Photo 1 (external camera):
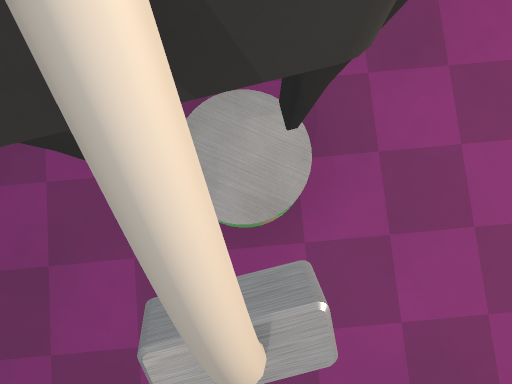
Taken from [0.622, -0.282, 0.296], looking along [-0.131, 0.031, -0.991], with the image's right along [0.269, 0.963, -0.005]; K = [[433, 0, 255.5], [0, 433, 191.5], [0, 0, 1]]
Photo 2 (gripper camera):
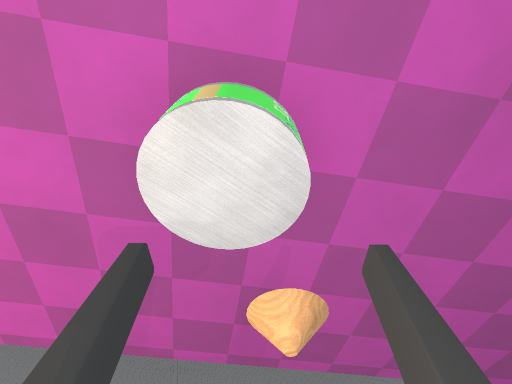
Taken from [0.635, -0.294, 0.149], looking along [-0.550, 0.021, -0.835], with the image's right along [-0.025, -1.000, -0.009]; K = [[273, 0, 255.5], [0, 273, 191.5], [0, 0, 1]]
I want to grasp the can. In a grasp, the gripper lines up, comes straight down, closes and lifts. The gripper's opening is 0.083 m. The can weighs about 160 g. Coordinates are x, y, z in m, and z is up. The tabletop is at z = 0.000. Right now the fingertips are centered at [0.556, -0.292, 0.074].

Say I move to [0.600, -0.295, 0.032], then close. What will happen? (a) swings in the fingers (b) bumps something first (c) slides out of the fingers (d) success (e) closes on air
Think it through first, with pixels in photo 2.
Open fingertips: [165, 110] and [359, 110]
Their height above the table: 0.032 m
Way in: a finger hits the can at [165, 127].
Answer: b

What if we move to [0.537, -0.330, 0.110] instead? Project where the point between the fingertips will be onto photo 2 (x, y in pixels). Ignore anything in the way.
[380, 383]
